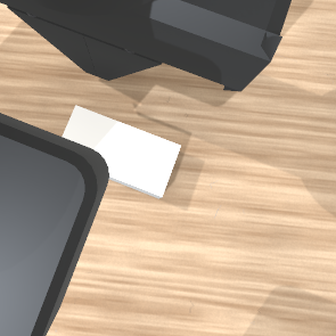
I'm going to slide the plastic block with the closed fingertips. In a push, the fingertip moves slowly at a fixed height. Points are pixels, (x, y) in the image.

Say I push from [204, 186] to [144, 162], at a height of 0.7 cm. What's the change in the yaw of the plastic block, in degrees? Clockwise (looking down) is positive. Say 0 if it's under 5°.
0
